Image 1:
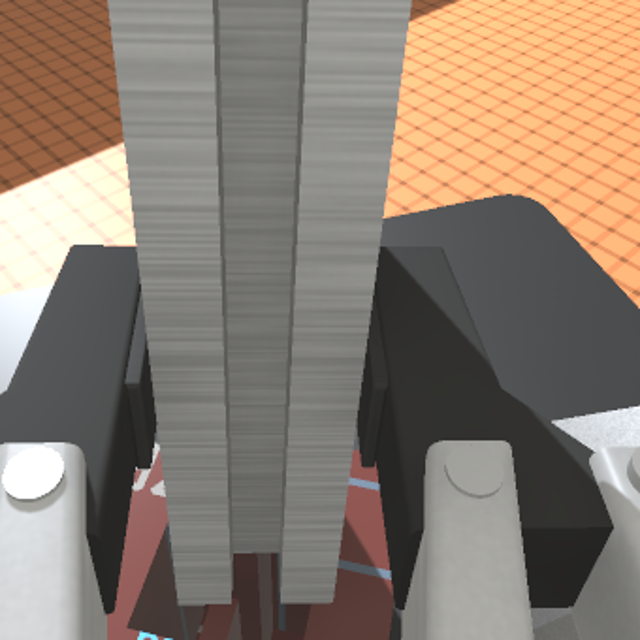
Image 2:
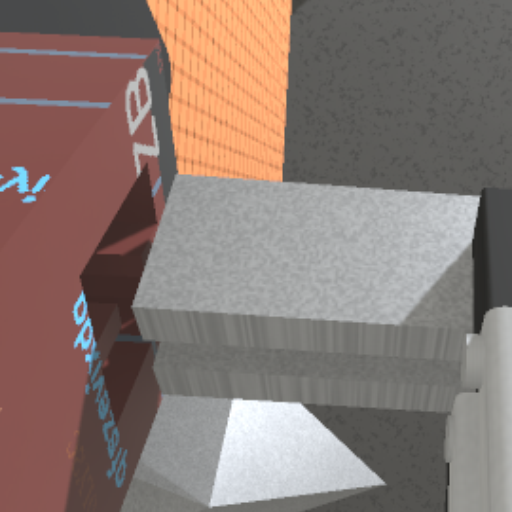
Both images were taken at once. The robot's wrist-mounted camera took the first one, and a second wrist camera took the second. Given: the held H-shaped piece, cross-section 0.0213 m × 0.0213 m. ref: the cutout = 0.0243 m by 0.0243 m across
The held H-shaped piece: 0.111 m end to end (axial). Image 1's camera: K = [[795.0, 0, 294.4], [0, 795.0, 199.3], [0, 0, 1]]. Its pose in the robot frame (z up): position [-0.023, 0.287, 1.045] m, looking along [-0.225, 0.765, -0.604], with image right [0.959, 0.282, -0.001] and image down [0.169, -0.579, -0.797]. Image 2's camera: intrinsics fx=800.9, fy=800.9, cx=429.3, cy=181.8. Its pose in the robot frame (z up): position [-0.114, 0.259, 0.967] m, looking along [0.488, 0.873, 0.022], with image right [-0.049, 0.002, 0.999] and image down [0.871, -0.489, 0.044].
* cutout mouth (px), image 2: [131, 289]

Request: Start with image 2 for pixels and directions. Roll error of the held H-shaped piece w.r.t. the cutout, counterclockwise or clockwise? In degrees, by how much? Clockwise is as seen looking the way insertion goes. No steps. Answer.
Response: counterclockwise, 15 degrees
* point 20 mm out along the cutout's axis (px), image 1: [228, 486]
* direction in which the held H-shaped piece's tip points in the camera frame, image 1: [-0.03, 0.79, 0.61]

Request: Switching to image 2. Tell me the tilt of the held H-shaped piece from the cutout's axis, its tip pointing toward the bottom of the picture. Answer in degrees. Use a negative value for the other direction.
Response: -2

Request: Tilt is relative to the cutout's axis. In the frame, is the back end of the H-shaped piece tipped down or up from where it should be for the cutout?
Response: down

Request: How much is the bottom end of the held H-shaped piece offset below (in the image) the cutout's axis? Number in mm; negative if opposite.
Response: -1

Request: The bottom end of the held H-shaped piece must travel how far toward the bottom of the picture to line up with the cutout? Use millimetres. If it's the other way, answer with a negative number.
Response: 1
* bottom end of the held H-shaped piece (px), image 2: [169, 284]
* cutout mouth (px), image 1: [235, 564]
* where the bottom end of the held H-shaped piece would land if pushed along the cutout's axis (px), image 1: [257, 543]
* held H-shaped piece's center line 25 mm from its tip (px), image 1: [257, 427]

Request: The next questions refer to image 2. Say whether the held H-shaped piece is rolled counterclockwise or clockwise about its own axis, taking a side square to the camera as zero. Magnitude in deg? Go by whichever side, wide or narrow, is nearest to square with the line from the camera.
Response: clockwise, 34 degrees

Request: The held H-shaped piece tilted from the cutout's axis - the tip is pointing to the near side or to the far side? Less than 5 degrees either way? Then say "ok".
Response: ok

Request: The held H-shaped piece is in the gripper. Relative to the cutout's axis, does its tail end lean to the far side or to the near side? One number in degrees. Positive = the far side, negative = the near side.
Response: 1
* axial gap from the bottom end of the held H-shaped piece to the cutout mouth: 3 mm
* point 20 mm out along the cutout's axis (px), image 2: [286, 295]
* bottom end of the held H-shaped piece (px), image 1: [256, 531]
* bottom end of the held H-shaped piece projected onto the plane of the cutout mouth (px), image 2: [143, 283]
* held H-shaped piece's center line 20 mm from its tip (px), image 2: [316, 294]

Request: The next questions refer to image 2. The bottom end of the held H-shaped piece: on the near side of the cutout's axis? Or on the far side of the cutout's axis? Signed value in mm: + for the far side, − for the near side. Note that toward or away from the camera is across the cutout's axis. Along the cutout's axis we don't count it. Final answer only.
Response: 4

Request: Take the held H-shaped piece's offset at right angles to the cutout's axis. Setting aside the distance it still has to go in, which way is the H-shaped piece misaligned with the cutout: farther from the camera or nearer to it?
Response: Farther
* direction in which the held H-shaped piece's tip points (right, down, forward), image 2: [-1.00, -0.07, -0.04]
